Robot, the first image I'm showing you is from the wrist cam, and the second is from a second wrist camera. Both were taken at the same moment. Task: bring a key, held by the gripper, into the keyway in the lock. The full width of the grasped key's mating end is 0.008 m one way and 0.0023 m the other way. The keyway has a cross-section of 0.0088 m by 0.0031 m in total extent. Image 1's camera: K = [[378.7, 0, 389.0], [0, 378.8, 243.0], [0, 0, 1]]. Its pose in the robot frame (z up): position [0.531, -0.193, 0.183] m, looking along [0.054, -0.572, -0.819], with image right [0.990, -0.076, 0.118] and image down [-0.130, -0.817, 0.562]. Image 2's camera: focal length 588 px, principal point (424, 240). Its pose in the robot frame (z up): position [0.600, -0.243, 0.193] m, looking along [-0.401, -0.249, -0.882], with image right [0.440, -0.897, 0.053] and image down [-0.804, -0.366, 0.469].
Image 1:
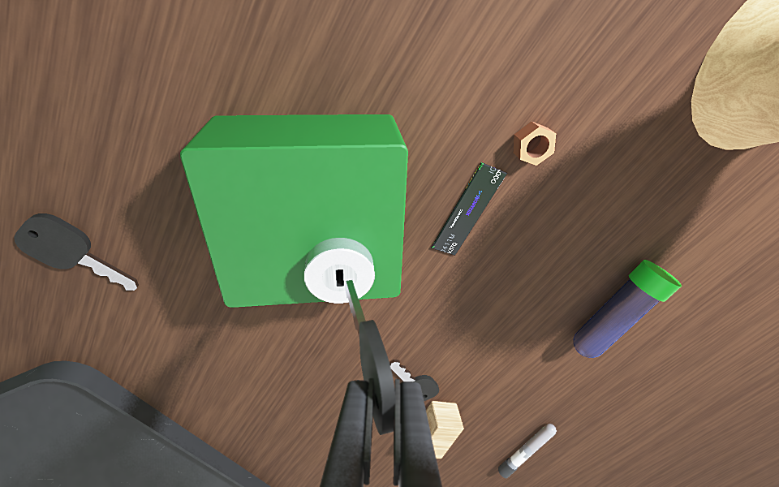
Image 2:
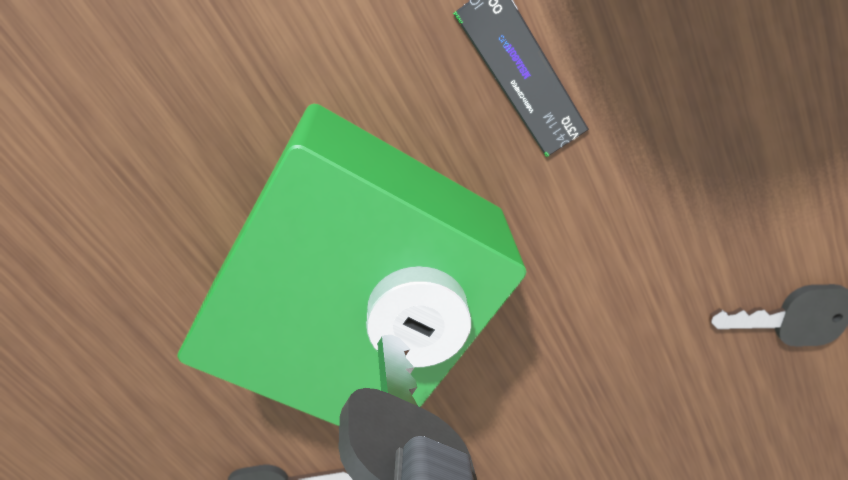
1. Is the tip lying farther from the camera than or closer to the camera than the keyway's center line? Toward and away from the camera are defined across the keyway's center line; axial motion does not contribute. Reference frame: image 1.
Closer

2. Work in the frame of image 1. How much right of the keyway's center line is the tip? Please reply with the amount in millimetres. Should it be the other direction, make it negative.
3

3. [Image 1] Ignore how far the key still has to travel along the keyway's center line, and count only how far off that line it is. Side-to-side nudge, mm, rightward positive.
-3 mm

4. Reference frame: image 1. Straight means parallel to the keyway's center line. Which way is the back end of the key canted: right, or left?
It's canted right.

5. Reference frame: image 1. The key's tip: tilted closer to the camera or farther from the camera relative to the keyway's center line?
Farther

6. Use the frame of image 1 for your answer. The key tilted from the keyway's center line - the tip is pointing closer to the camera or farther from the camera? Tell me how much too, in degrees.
Farther, 1.6°
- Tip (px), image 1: (347, 283)
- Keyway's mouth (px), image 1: (339, 278)
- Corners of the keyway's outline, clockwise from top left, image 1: (335, 269), (343, 269), (344, 286), (336, 286)
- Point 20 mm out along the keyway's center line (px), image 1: (340, 313)
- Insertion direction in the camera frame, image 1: [-0.12, -0.56, 0.82]
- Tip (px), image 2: (393, 340)
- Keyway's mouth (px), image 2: (418, 327)
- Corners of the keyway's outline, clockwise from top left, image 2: (408, 316), (435, 329), (429, 337), (402, 324)
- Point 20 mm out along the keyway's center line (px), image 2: (422, 376)
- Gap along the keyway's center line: 16 mm
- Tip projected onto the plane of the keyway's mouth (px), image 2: (393, 303)
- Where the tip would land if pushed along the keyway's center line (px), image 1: (346, 257)
